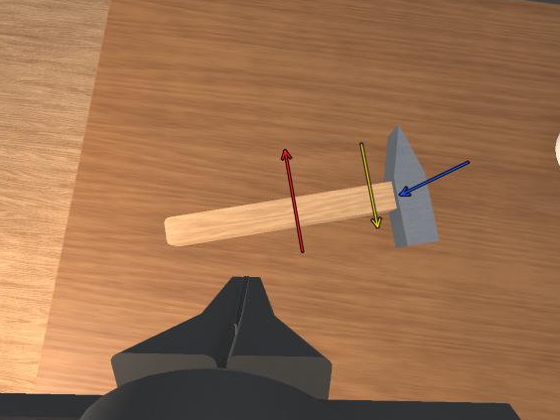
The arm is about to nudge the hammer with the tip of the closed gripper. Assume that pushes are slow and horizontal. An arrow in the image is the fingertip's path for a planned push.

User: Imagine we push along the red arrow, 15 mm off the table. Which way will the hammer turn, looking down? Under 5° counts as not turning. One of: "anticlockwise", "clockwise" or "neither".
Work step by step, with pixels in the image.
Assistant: The push goes from (302, 251) to (285, 150).
In the image, it goes mostly up.
The center of mass is at (392, 199).
The push's line passes left of the center of mass.
Pushing up, left of the center of mass, turns it clockwise.
Answer: clockwise
